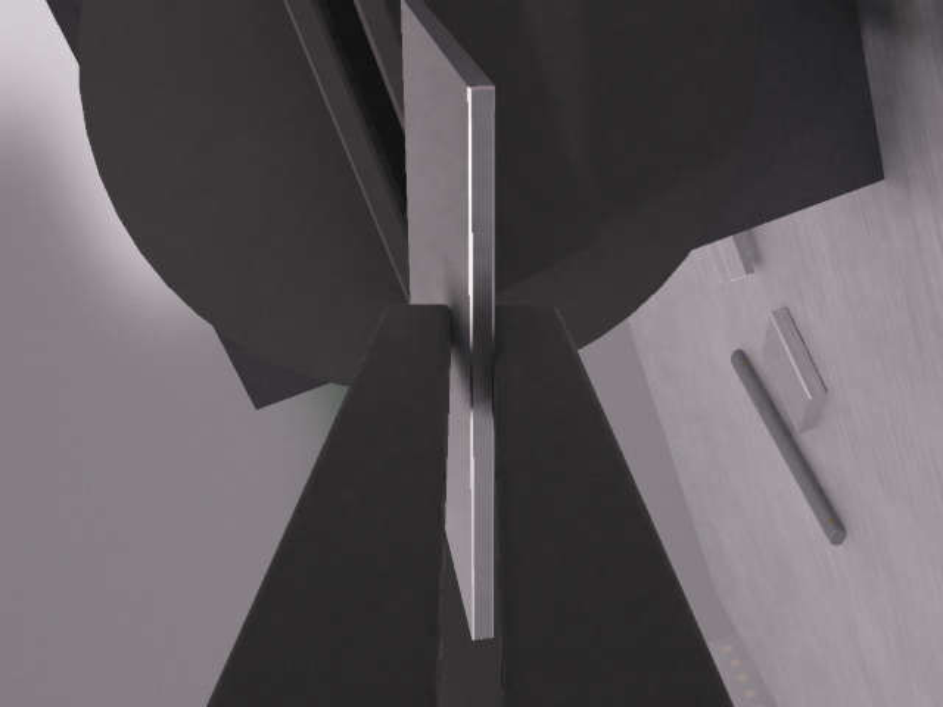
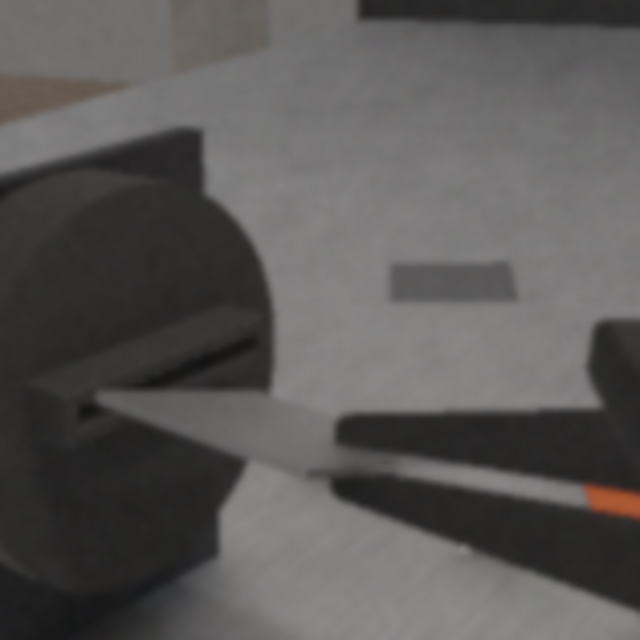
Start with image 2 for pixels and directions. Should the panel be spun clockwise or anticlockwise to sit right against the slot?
anticlockwise
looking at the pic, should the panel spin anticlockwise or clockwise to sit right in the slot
anticlockwise
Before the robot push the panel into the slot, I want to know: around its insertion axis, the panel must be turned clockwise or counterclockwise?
Counterclockwise
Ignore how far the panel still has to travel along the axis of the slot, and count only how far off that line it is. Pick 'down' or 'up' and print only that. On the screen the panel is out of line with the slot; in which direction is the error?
down
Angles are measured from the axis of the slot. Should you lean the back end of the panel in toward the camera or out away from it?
toward
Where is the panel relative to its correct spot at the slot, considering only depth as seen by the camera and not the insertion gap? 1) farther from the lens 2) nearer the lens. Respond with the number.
2
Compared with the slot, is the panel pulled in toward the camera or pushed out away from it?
Pulled in
